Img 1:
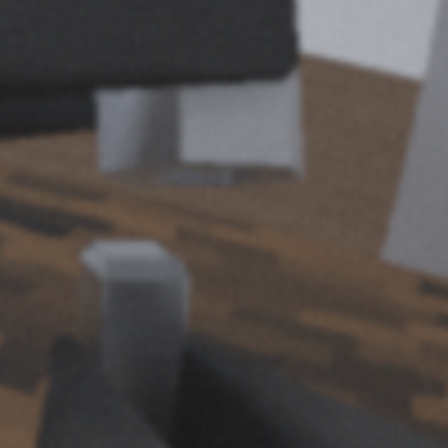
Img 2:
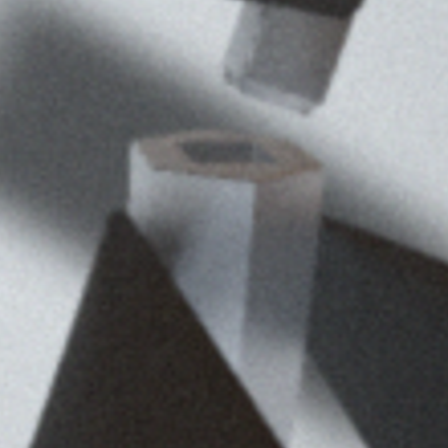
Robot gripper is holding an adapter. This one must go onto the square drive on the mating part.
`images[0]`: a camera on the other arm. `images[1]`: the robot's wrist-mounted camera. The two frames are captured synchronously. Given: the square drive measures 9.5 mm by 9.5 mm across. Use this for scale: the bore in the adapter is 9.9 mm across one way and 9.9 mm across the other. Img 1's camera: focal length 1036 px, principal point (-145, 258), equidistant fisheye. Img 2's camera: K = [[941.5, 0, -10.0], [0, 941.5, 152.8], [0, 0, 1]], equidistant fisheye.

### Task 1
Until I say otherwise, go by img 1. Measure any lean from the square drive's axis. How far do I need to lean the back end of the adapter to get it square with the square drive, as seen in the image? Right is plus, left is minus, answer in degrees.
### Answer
5°
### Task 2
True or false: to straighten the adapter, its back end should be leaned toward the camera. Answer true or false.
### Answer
true
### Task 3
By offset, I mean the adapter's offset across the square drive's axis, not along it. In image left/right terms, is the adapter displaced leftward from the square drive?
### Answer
No
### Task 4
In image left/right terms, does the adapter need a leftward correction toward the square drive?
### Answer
Yes
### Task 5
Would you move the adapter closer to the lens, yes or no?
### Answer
Yes
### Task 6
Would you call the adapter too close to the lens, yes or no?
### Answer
No
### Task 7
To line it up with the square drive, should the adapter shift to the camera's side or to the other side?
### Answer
the camera's side
